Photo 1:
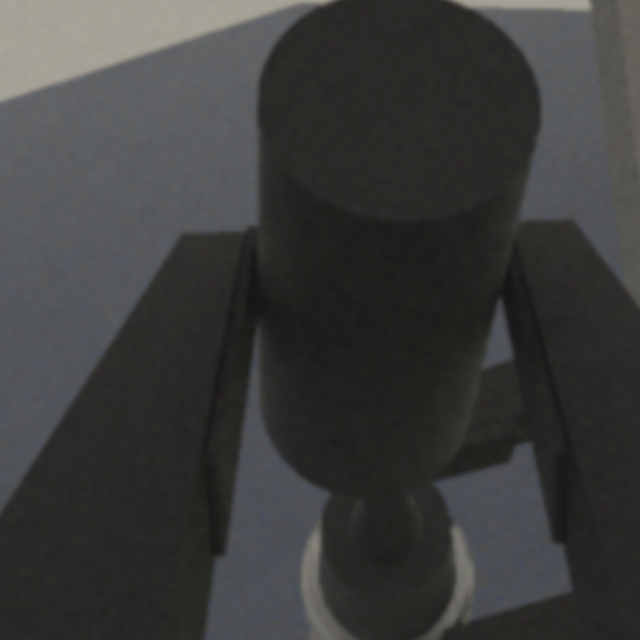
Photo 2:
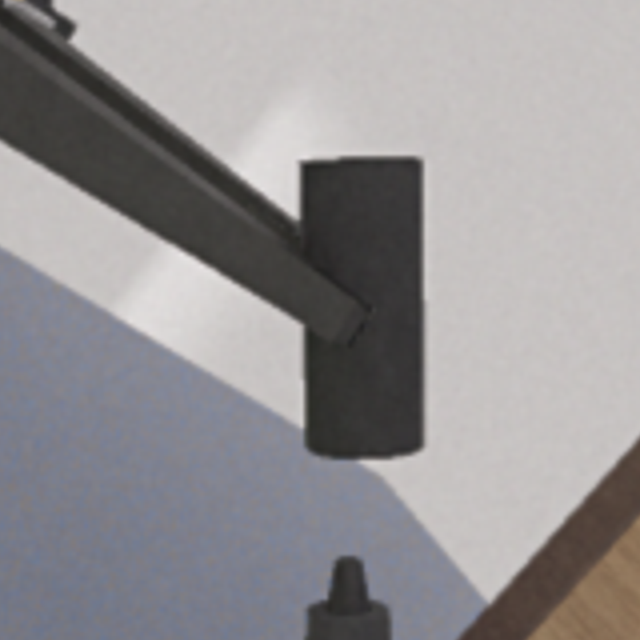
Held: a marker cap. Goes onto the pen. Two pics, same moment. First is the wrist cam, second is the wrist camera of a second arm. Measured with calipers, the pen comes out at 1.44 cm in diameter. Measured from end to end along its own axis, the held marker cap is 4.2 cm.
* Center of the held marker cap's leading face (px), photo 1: x=365, y=392
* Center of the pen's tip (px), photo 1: x=385, y=497
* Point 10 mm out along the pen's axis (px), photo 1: x=383, y=452
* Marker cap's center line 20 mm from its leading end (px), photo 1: x=379, y=274
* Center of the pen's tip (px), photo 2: x=348, y=559
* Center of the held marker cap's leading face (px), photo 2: x=365, y=447
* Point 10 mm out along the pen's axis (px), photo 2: x=348, y=495
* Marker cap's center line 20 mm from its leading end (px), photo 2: x=363, y=315
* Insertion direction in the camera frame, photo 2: [0.00, 0.99, 0.11]
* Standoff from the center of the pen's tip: 17 mm
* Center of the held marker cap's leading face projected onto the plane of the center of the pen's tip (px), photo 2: x=365, y=558
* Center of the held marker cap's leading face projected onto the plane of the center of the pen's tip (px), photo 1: x=369, y=473
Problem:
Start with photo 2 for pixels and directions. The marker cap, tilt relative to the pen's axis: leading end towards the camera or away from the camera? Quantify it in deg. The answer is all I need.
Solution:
4 degrees away
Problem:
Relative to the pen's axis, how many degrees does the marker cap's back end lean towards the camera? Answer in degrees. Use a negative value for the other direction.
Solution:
4
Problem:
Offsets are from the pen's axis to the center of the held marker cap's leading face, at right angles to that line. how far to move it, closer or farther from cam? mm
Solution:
closer, 1 mm
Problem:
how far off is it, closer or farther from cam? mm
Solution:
farther, 1 mm
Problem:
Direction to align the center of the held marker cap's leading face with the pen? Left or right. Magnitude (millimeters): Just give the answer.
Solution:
3 mm left
